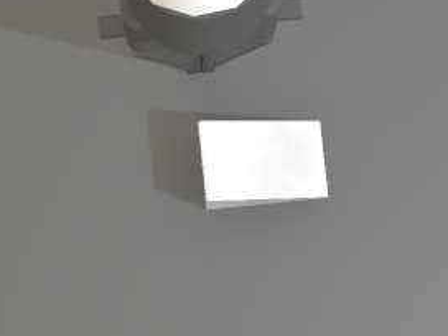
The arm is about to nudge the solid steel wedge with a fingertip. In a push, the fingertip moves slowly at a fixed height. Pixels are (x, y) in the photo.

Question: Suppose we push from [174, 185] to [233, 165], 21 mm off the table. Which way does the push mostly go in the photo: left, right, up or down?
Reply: right

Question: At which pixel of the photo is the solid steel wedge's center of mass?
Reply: [246, 163]

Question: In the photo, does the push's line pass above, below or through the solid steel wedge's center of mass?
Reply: Through it

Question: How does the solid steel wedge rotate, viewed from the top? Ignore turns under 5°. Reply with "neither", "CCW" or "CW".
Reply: neither
